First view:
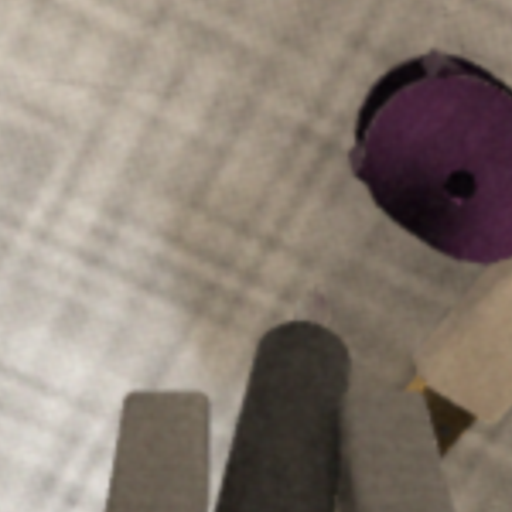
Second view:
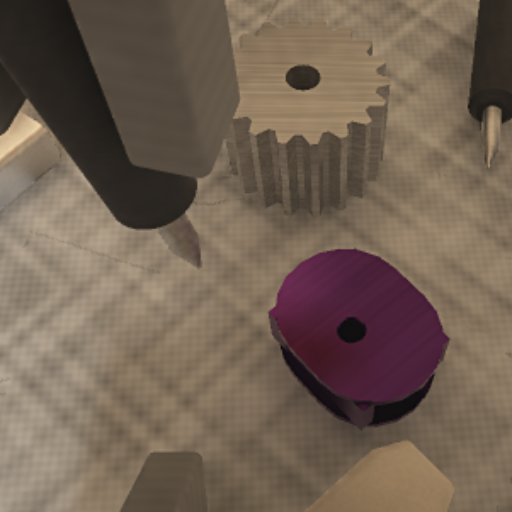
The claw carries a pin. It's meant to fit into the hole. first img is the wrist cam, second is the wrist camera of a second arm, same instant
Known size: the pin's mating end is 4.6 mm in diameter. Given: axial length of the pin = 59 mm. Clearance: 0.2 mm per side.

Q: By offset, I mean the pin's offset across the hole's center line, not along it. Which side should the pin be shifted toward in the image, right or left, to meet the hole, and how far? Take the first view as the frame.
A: Right, 24.0 mm
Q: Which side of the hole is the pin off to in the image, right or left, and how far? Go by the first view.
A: Left, 24.0 mm
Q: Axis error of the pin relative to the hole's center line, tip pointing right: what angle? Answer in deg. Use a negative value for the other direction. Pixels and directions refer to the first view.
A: 9.0
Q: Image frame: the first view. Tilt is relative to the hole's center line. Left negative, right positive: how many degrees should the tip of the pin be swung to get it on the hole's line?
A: -9.0°
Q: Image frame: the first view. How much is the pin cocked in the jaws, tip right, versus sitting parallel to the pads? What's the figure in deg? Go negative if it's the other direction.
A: 8.8
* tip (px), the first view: (316, 286)
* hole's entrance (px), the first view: (460, 185)
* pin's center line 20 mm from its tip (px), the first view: (301, 367)
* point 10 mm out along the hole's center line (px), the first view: (473, 211)
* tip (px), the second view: (199, 266)
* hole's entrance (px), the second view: (351, 329)
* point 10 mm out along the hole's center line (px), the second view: (353, 303)
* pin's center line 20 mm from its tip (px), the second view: (150, 187)
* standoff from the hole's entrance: 22.3 mm
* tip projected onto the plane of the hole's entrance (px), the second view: (219, 330)
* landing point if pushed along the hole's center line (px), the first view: (307, 220)
